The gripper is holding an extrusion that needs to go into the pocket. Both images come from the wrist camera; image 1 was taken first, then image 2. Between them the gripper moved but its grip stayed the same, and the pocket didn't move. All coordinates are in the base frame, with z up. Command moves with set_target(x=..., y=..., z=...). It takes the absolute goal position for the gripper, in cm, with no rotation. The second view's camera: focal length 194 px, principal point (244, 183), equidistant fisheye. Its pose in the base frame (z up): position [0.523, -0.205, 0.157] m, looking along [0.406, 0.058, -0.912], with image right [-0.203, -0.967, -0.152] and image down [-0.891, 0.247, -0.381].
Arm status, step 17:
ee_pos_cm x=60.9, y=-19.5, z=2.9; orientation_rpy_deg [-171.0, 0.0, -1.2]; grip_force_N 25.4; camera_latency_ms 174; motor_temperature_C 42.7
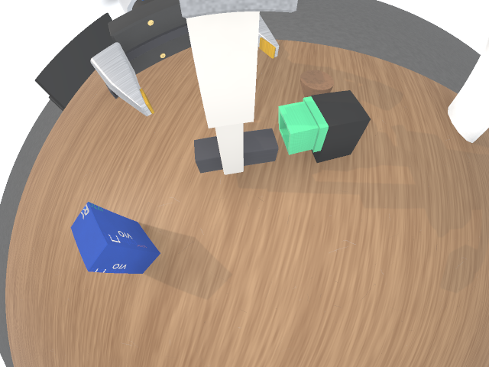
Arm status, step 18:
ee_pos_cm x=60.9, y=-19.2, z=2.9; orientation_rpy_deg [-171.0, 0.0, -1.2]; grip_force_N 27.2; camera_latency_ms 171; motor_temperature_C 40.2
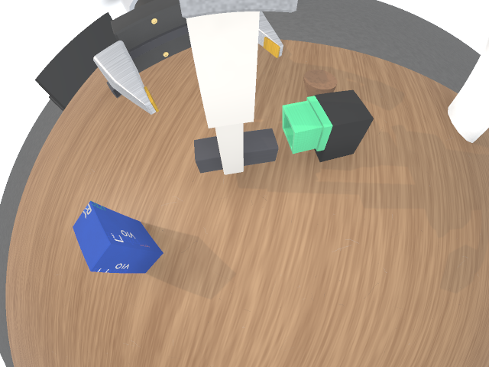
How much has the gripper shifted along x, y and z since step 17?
x=0.0, y=0.3, z=0.0
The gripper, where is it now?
x=60.9, y=-19.2, z=2.9
